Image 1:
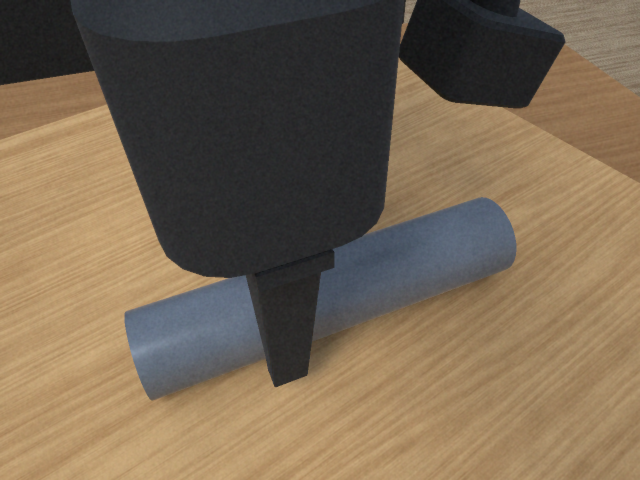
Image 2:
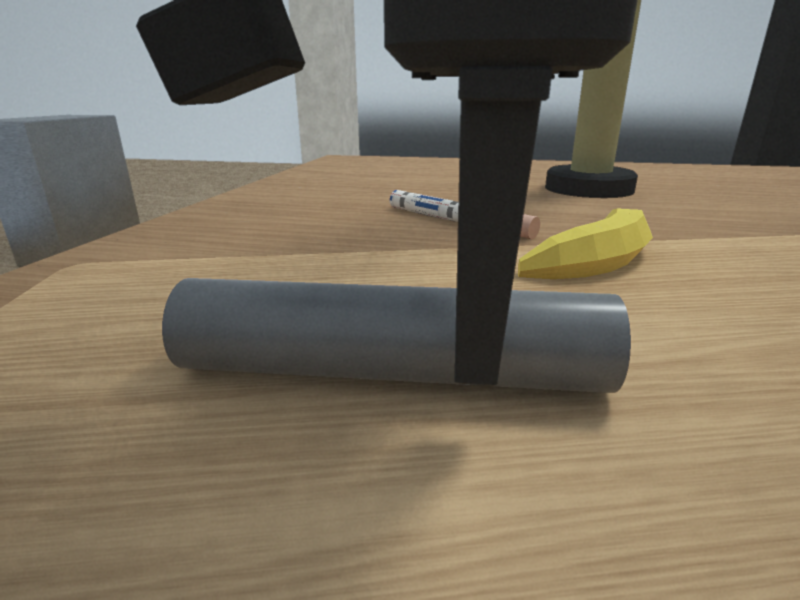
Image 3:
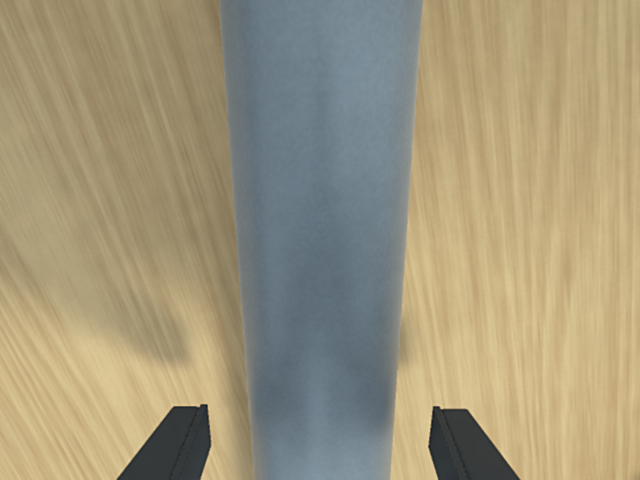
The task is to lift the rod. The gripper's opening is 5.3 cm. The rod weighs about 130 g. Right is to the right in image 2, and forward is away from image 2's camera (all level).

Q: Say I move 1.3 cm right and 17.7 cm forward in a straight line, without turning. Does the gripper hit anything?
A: Yes
